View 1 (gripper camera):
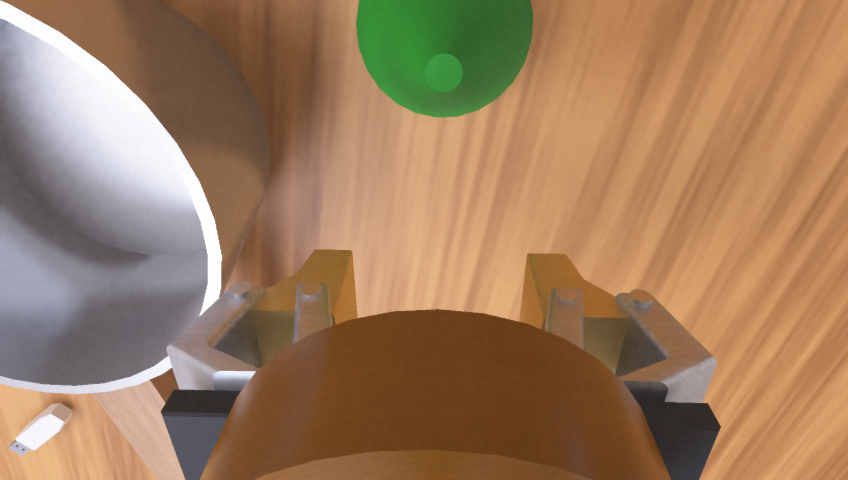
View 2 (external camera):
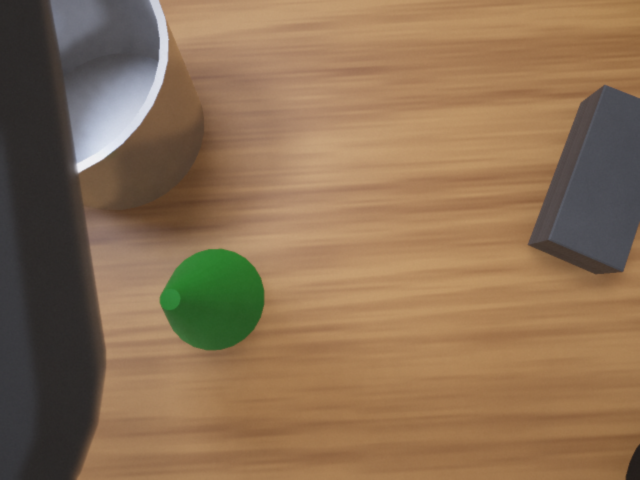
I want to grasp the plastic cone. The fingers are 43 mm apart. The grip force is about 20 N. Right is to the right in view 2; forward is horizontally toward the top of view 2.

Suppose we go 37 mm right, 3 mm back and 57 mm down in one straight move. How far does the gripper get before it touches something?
About 55 mm
